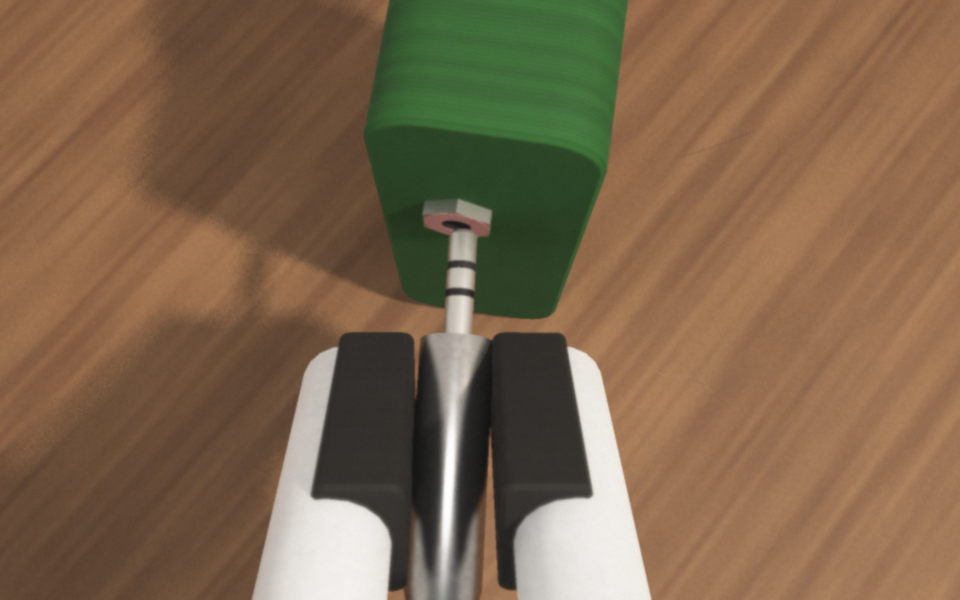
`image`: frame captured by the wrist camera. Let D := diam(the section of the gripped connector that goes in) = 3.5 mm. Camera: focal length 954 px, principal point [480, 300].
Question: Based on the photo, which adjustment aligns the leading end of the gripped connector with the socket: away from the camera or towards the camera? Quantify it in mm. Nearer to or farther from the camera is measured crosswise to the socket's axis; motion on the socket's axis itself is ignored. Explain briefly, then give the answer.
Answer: Tip at [463, 232], socket at [456, 225]
Gap along the axis ≈ 1.4 mm
Pushed straight in, it lands at [465, 221]
Its miss has a component of 5.5 px towards the camera
Scale that way ≈ 2.54 px/mm
Offset = 5.5 / 2.54 = 2.2 mm
=> away, 2.2 mm
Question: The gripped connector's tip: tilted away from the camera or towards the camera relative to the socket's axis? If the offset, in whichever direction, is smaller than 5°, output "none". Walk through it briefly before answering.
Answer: Tip at [463, 232]
30 mm back along its center line: [449, 474]
If it were straight, that would be at [425, 472]
The difference has a component of 0.2 px towards the camera
At about 0.59 px/mm, that's 0.2 / 0.59 = 0.3 mm
Its rear end leans asin(0.3 / 30) = 1° that way, so its tip points away from the camera
=> none
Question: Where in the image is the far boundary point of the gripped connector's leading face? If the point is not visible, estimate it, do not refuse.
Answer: [463, 235]
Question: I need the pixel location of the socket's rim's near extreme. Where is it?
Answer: [457, 220]
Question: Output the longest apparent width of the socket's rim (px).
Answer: 30 px
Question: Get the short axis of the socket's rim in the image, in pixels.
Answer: 10 px
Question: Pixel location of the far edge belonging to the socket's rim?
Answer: [455, 230]
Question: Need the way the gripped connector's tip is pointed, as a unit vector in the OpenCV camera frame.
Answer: [0.05, -0.97, 0.25]
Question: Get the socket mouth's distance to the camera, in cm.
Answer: 12.2 cm
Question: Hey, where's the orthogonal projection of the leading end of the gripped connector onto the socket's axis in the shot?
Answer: [454, 235]
